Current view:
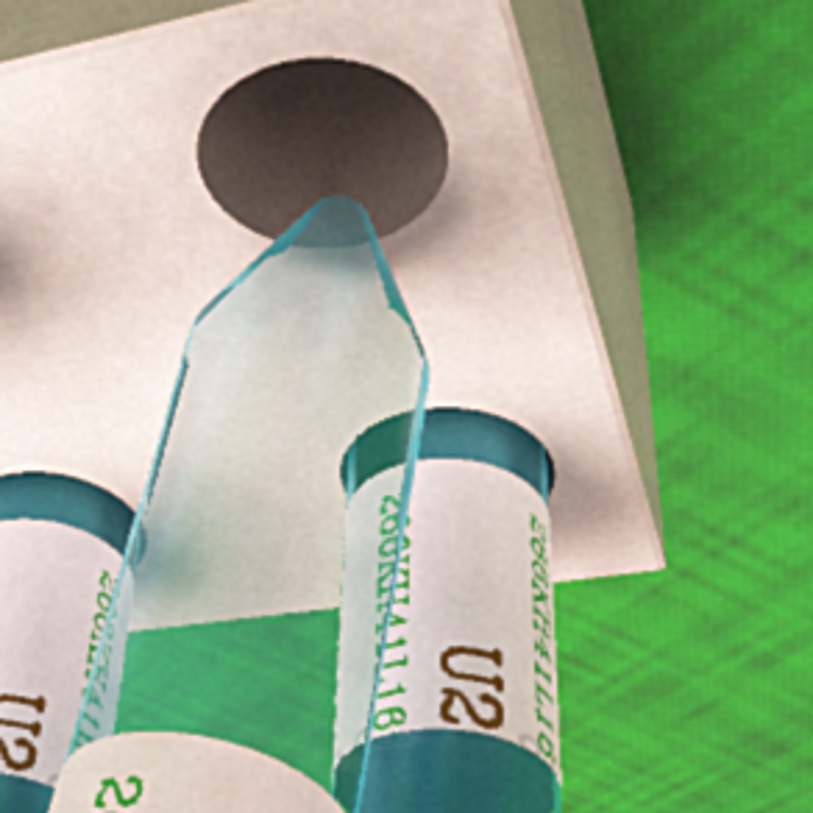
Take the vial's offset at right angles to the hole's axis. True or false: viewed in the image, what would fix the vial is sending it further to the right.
False
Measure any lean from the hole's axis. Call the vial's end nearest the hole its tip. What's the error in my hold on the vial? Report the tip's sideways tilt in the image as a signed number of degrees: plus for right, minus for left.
6°
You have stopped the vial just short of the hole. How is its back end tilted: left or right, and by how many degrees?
Left, 6°
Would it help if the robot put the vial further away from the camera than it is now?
No
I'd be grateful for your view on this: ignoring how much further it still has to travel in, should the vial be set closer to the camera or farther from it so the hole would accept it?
closer
